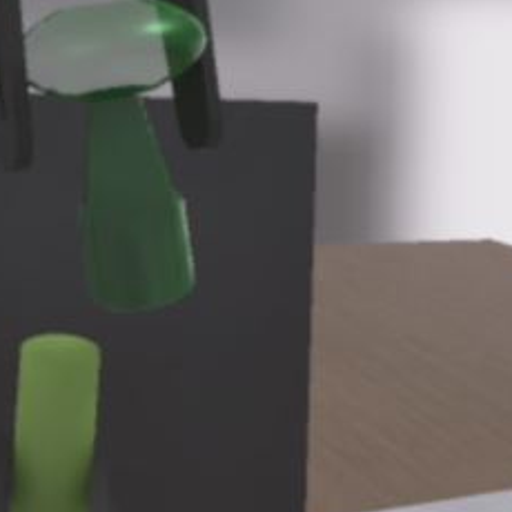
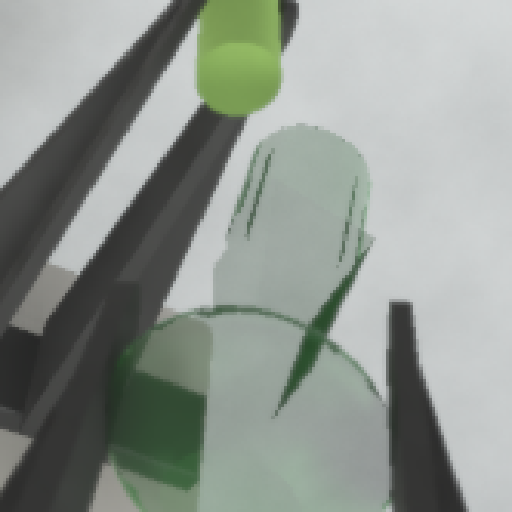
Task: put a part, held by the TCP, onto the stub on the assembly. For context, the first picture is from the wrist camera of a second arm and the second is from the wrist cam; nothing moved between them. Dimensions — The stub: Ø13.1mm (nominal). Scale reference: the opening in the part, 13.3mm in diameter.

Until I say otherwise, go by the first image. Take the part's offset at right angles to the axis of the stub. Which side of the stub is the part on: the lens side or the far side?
the lens side
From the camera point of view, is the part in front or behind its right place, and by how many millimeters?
In front, 2.3 mm
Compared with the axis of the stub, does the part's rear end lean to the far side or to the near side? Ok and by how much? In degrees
6° to the near side
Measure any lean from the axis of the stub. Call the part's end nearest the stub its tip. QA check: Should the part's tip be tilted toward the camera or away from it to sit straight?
The tip should be tilted 6° toward the camera.
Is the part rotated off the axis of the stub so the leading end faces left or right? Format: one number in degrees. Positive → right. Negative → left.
12
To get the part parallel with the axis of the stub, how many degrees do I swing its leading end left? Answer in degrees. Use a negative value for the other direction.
12
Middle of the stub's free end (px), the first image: (60, 348)
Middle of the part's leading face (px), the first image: (141, 287)
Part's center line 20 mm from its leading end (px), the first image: (124, 169)
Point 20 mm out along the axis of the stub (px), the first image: (68, 228)
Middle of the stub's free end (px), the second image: (238, 79)
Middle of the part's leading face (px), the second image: (310, 176)
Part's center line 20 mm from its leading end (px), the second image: (283, 288)
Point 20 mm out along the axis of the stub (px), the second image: (238, 175)
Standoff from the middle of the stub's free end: 11.6 mm
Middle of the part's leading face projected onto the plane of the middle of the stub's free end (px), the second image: (305, 121)
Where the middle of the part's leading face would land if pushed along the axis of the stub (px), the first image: (136, 359)
